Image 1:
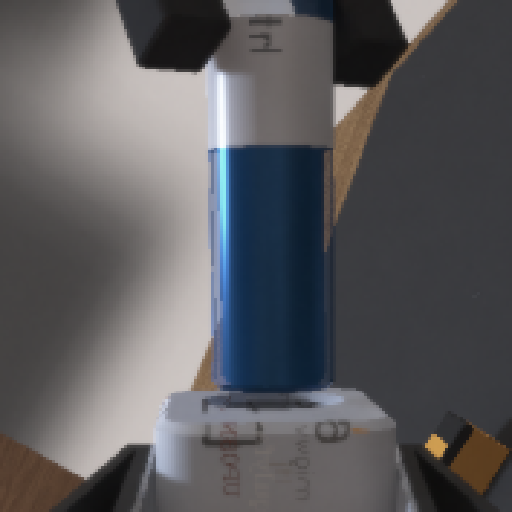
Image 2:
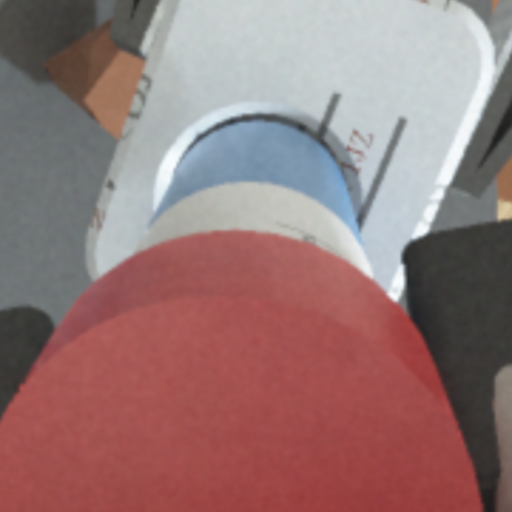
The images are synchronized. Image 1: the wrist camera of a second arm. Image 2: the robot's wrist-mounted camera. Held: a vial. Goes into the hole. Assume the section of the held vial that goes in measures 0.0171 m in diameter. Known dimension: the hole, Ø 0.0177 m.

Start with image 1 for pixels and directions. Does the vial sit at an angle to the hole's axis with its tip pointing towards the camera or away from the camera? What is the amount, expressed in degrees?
0°
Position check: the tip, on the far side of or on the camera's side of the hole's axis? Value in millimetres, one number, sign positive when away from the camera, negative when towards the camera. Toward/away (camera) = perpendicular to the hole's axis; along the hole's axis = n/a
0.0
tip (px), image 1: (273, 387)
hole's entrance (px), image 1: (273, 399)
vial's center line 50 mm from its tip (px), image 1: (269, 21)
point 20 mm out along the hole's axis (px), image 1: (272, 257)
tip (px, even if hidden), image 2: (257, 210)
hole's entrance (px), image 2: (257, 206)
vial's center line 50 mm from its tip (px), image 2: (238, 394)
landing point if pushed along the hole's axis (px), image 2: (257, 206)
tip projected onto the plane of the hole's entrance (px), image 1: (273, 399)
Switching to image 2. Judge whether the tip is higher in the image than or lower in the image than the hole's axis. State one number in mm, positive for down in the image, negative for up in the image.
0.0
